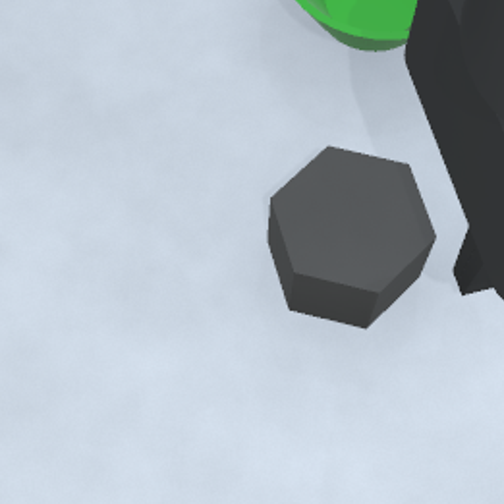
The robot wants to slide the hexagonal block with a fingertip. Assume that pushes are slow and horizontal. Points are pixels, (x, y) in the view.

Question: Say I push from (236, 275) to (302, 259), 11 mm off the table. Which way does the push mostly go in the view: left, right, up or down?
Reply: right

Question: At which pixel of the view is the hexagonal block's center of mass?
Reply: (347, 238)

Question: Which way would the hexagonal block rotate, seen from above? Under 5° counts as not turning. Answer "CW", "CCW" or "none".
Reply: none
